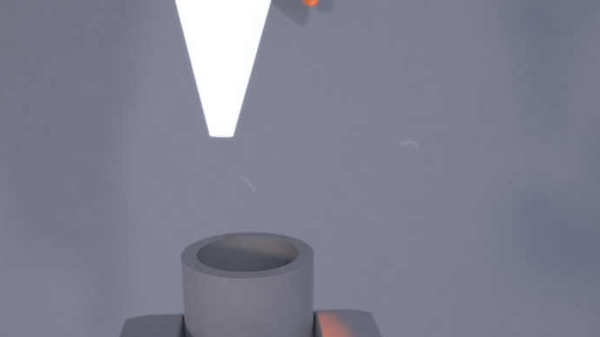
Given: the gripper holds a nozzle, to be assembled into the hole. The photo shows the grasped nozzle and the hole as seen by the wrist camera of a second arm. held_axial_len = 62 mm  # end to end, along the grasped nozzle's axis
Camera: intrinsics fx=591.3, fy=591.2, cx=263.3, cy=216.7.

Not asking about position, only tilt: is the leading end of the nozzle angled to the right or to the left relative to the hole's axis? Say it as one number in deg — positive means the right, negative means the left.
-2
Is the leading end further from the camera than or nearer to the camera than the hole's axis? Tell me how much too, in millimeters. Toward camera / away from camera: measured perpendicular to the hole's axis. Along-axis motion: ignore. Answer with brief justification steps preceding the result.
Leading end at x=221, y=136, hole at x=247, y=252
Gap along the axis ≈ 15.1 mm
Pushed straight in, it lands at x=226, y=271
Its miss has a component of 17.7 px nearer to the camera
Scale that way ≈ 3.09 px/mm
Offset = 17.7 / 3.09 = 5.7 mm
Answer: Nearer, 5.7 mm
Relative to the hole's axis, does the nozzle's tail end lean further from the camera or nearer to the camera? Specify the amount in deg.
Further, 14°
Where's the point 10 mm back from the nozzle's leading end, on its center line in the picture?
x=222, y=38
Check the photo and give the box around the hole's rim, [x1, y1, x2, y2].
[196, 236, 298, 271]
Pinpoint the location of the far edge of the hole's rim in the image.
x=246, y=236
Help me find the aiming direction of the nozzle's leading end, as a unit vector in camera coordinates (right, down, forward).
[-0.01, 1.00, 0.04]
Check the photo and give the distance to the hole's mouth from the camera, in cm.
7.2 cm
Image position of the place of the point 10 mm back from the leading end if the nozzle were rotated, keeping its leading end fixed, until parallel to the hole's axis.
x=218, y=35
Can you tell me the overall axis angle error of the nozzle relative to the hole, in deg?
14°
